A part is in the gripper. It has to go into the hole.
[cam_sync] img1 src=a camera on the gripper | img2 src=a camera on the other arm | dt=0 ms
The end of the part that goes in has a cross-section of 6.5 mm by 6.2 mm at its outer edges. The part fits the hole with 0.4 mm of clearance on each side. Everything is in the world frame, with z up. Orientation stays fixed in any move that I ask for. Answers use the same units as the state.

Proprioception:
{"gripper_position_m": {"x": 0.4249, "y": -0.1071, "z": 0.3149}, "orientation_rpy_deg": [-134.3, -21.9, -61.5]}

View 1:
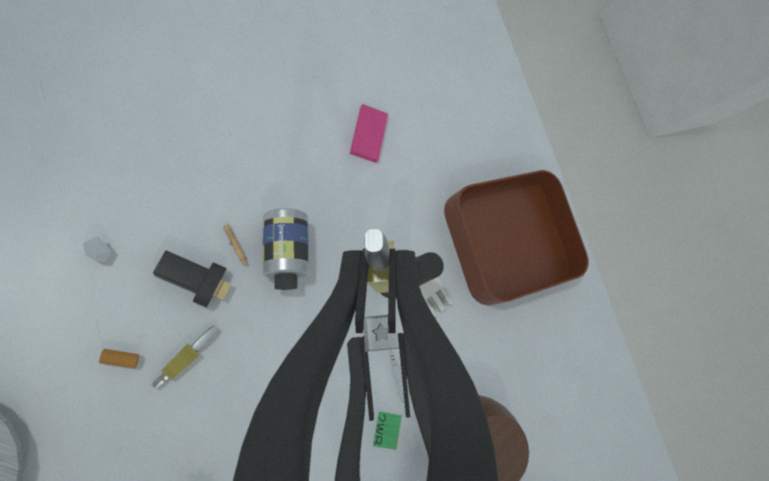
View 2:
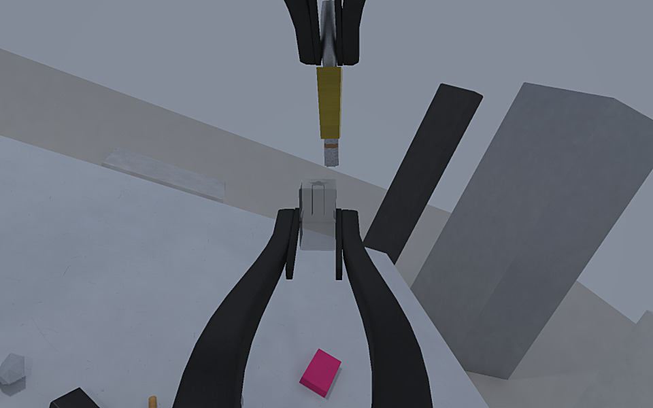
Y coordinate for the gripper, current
-0.1071
